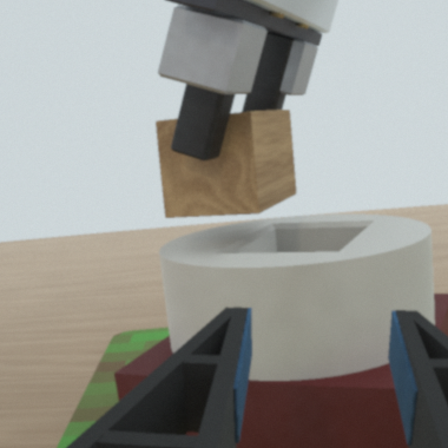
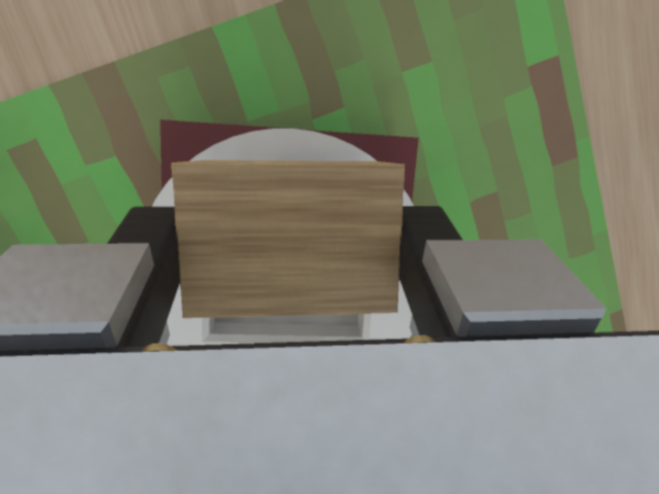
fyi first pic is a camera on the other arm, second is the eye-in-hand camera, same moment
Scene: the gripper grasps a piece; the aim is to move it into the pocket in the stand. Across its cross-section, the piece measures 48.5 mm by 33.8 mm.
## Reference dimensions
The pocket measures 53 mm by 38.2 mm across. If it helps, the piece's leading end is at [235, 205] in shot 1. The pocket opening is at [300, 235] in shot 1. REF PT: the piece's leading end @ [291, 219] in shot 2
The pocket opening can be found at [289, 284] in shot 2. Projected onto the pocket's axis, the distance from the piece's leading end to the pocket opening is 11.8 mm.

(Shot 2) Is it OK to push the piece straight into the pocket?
Not yet. Twist the piece 3 deg clockwise, as seen from its back end. Shift the piece 23.9 mm down in the image. Then push it straight in.
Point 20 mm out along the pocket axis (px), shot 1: [296, 179]
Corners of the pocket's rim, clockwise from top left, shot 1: [221, 252], [274, 224], [368, 221], [334, 250]
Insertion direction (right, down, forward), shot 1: [0.08, 0.98, 0.19]
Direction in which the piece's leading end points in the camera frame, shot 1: [0.08, 0.98, 0.19]
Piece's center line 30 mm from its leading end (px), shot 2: [291, 240]
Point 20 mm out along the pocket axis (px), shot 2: [289, 306]
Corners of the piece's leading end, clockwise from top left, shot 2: [203, 160], [374, 161], [371, 273], [210, 276]
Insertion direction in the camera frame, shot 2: [-0.09, -0.22, 0.97]
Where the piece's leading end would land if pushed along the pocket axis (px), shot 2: [291, 213]
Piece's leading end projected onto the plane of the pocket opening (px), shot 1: [238, 237]
